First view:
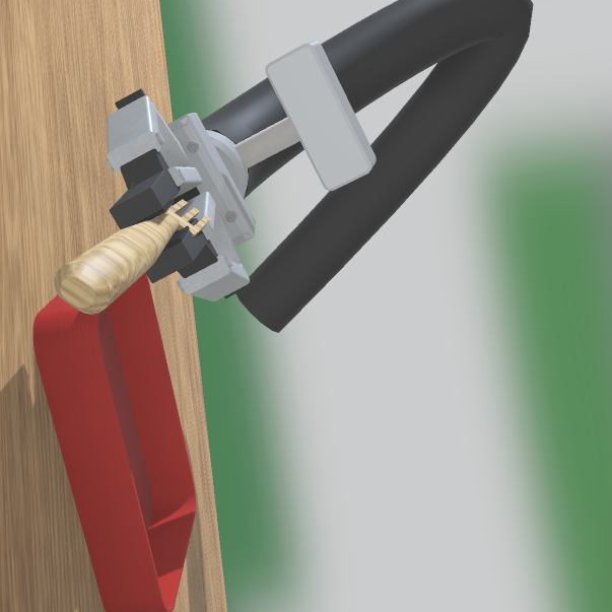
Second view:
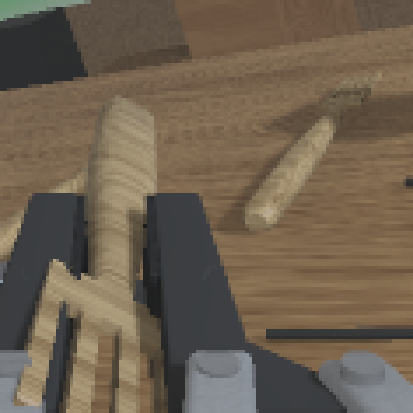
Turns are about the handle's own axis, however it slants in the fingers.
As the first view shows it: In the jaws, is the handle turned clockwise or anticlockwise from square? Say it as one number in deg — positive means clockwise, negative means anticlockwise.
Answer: -28

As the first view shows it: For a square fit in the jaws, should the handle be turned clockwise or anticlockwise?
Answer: clockwise

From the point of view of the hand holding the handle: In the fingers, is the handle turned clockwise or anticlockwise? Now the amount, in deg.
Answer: clockwise, 28 degrees

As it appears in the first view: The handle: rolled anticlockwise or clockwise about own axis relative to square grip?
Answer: anticlockwise
